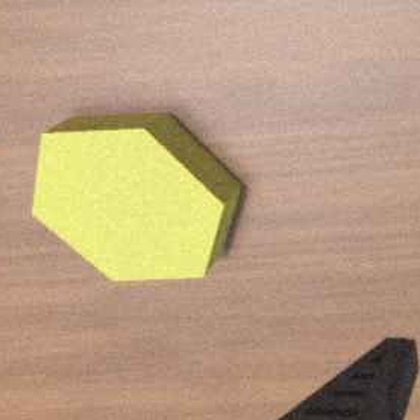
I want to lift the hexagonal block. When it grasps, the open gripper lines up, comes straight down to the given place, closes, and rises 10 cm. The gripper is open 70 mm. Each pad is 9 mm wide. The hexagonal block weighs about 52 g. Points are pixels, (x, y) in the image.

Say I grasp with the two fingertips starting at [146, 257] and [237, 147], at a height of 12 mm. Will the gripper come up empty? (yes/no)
yes
